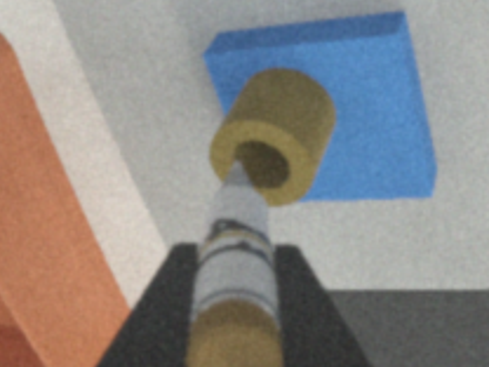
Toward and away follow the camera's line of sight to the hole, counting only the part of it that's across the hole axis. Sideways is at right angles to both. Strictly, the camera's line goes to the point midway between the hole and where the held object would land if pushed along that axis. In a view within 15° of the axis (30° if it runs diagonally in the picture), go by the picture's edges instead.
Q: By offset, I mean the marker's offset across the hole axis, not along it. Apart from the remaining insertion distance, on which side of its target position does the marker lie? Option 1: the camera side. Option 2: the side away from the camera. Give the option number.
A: 1

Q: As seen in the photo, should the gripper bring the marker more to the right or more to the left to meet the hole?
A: It should bring it more to the right.

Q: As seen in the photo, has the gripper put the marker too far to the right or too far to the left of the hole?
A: It has put it too far to the left.

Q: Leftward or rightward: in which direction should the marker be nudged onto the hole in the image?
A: Rightward

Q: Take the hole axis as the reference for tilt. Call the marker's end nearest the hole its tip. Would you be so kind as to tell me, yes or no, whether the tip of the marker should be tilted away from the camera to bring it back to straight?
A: No

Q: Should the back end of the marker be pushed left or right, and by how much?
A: Left, 10°
